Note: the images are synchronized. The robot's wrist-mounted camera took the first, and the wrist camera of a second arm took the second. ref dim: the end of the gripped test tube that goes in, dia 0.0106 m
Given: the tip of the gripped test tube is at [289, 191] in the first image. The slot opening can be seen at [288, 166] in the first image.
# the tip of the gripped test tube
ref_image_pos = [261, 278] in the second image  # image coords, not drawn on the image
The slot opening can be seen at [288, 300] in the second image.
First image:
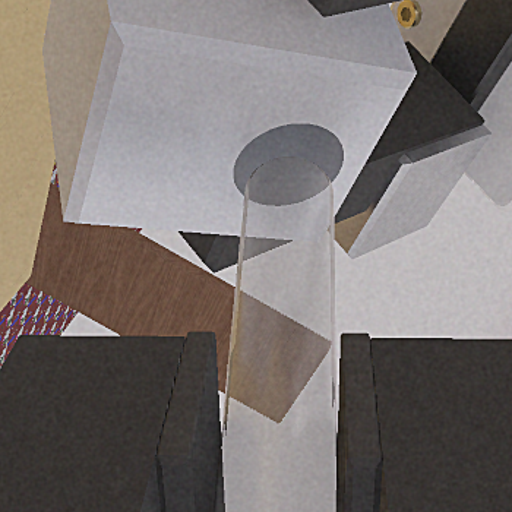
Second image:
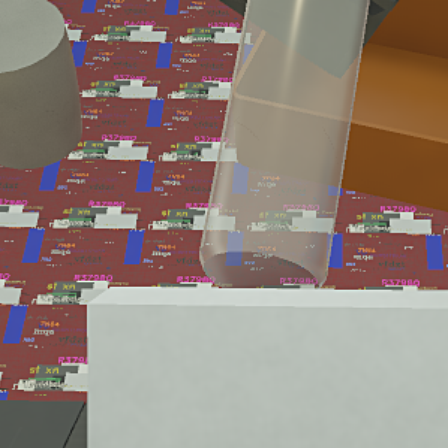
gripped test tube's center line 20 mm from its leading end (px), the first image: [284, 303]
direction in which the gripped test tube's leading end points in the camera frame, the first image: [0.03, -0.73, 0.68]
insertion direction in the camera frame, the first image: [-0.21, -0.85, 0.48]
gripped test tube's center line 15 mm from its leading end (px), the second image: [289, 117]
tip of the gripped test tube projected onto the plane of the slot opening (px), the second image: [261, 299]
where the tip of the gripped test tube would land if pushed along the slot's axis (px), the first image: [286, 180]

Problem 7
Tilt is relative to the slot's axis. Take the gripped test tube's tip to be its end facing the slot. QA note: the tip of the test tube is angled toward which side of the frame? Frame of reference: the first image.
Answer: Right

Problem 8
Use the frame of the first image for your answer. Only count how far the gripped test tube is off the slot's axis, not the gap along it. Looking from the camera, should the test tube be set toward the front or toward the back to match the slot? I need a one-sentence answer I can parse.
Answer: It should be set toward the front.

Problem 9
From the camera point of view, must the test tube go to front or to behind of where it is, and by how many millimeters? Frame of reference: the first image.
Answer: To front, 2.2 mm

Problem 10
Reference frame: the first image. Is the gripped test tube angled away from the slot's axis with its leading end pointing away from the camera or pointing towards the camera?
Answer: away

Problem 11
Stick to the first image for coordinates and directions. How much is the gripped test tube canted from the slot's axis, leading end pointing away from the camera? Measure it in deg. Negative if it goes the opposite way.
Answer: 16

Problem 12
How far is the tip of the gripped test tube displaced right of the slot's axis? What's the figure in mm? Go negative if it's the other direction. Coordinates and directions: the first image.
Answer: -0.7
